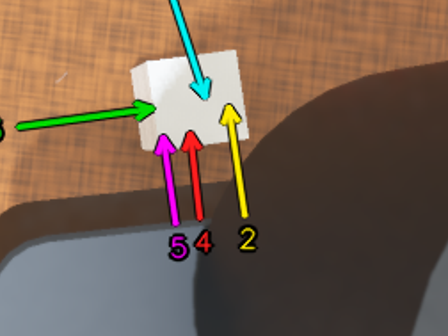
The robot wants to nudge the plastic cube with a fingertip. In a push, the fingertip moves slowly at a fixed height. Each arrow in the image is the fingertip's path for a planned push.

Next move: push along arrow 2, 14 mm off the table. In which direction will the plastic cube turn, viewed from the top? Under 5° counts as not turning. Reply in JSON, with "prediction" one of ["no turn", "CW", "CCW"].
{"prediction": "CCW"}
